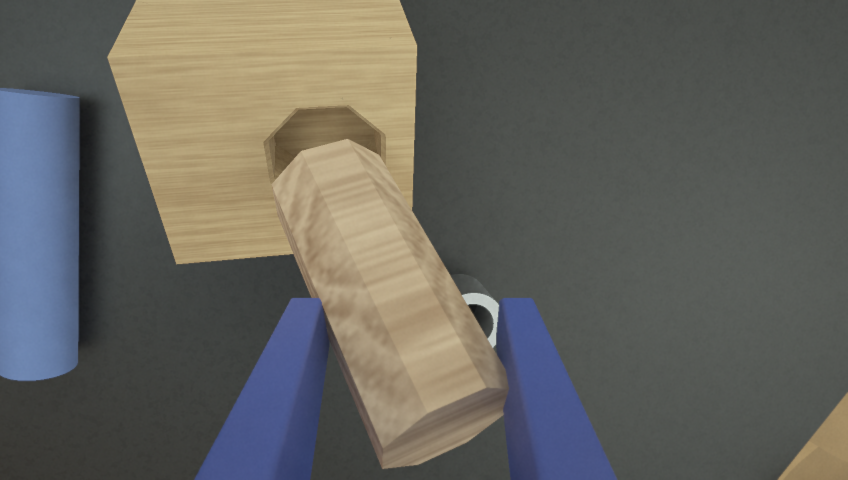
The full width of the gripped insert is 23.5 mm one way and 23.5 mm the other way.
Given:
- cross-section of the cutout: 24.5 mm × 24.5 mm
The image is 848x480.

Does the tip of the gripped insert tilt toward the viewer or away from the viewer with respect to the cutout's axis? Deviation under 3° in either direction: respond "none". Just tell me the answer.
Toward
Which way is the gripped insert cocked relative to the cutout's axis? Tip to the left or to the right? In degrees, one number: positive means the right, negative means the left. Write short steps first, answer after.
Tip at (328, 185)
50 mm back along its center line: (428, 386)
If it were straight, that would be at (345, 379)
The difference has a component of 85.0 px to the right
At about 6.21 px/mm, that's 85.0 / 6.21 = 13.7 mm
Its back end leans asin(13.7 / 50) = 16° that way, so its tip points to the left
=> -16
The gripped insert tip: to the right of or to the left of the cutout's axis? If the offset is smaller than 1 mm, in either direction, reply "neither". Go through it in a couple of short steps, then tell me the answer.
Tip at (328, 185), cutout at (327, 159)
Gap along the axis ≈ 8.6 mm
Pushed straight in, it lands at (326, 162)
Its miss has a component of 1.2 px to the left
Scale that way ≈ 4.5 px/mm
Offset = 1.2 / 4.5 = 0.3 mm
=> neither
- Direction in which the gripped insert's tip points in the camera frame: [-0.43, -0.73, 0.54]
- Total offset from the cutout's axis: 1.0 mm
